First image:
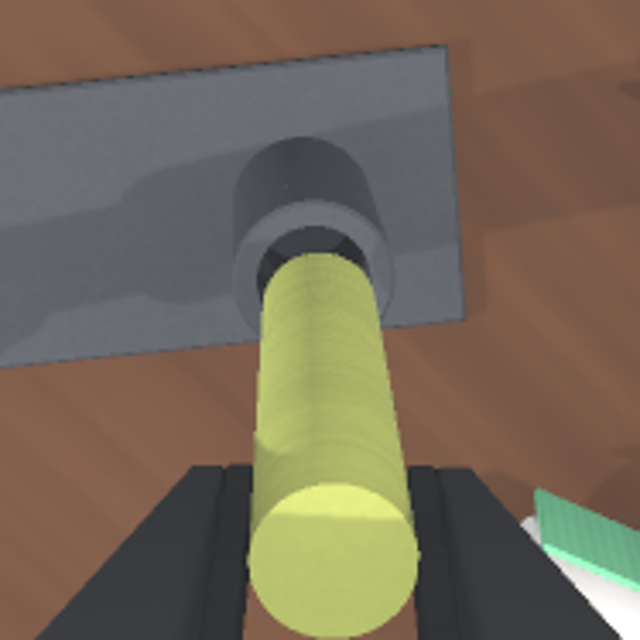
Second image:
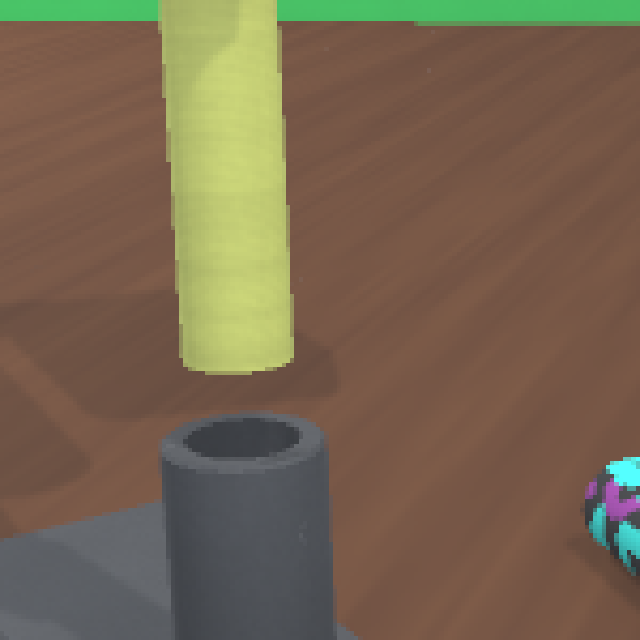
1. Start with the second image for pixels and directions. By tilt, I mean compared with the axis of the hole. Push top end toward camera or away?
toward
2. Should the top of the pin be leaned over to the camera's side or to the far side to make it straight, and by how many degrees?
To the camera's side, 2 degrees.
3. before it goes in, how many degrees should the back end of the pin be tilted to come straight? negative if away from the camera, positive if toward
+2°
